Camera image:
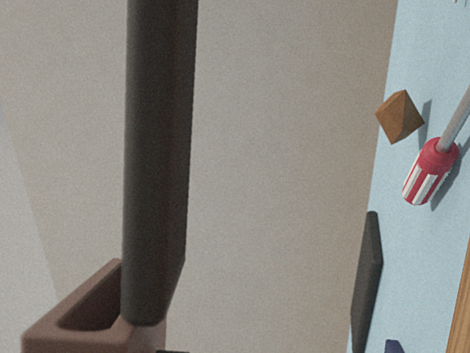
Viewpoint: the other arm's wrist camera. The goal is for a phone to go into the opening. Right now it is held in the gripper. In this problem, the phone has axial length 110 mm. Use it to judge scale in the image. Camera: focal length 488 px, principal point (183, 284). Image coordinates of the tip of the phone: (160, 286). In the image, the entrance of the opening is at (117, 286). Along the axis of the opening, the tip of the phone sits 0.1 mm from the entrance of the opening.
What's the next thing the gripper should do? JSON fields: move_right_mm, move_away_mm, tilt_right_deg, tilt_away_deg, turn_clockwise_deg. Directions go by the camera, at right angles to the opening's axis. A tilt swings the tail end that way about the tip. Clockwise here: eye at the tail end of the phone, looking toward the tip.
{"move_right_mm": -10.3, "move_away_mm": -0.4, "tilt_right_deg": 0, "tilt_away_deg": 0, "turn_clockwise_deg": 0}
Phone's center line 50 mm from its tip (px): (169, 60)
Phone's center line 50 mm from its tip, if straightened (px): (169, 60)
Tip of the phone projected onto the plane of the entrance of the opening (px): (160, 287)
